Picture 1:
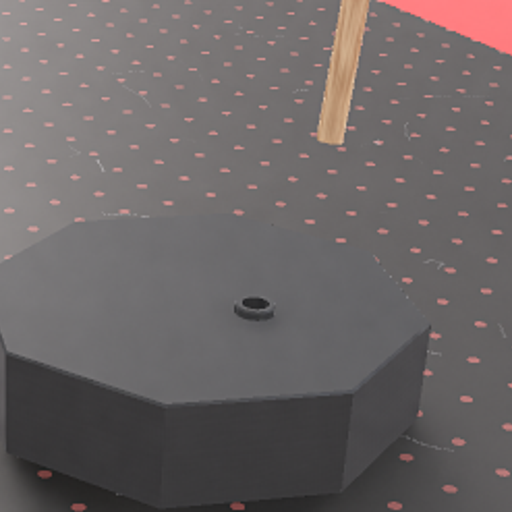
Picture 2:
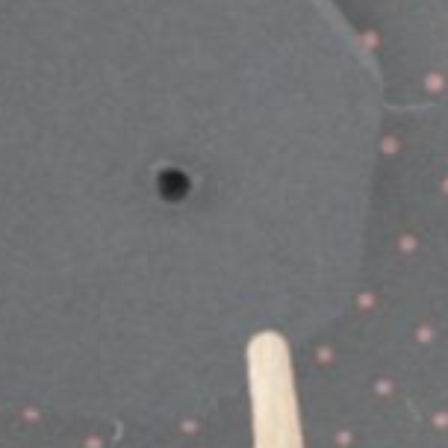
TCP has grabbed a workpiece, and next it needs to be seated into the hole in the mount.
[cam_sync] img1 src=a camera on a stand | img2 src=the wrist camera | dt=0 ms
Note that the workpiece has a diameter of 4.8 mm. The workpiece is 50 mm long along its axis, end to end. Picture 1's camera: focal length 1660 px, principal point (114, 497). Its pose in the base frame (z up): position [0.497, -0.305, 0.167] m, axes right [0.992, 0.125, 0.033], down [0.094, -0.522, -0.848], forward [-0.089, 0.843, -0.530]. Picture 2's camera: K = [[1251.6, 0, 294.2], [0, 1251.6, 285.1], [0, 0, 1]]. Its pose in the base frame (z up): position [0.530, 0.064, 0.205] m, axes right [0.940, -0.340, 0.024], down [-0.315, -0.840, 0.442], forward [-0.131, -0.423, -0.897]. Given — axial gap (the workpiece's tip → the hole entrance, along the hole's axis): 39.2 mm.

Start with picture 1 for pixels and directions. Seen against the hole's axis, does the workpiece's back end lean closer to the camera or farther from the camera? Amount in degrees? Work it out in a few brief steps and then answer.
If it were straight, the workpiece would be seen about 71° from end-on
It's seen about 77° from end-on
Its back end leans 77 - 71 = 6° farther from the camera, so its tip points closer to the camera
So: farther, 6°
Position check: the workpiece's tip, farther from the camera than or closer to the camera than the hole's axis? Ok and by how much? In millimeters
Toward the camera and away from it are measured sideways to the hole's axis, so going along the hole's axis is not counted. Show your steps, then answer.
Picture 1: tip at (329, 140), hole at (255, 303)
Picture 2: tip at (268, 350), hole at (172, 186)
Let g be the gap along the axis, d the offset away from picture 1's camera, and s the offset to the right in picture 1
s ≈ 11.1 mm
In picture 1 it looks 30.4 mm out along the axis: 0.91 g + 0.42 d - 0.01 s = 30.4
In picture 2 it looks 18.8 mm out along the axis: 0.38 g - 0.79 d - 0.48 s = 18.8
Solving: g = 39.0 mm, d = -11.8 mm
So: closer, 11.8 mm
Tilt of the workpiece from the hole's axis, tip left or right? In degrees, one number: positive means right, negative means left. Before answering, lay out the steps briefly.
Tip at (329, 140)
20 mm back along its center line: (350, 29)
If it were straight, that would be at (341, 31)
The difference has a component of 9.1 px right
At about 5.7 px/mm, that's 9.1 / 5.7 = 1.6 mm
Its back end leans asin(1.6 / 20) = 5° that way, so its tip points left
So: -5
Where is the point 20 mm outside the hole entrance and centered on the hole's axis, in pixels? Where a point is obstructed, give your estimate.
(263, 210)
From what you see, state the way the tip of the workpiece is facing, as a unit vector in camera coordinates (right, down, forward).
[-0.12, 0.89, 0.45]
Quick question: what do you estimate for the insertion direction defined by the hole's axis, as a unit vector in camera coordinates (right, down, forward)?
[-0.03, 0.85, 0.53]
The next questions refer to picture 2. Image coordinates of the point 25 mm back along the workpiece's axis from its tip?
(277, 435)
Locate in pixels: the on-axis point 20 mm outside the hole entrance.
(163, 239)
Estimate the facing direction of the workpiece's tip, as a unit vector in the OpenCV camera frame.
[-0.06, -0.33, 0.94]
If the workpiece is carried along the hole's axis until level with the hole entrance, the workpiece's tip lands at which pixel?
(266, 229)
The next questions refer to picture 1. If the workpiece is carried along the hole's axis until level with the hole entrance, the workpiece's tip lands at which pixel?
(309, 333)
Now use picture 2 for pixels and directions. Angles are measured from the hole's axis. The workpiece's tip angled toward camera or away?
away
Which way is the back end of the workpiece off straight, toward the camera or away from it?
Toward the camera, by 7°.
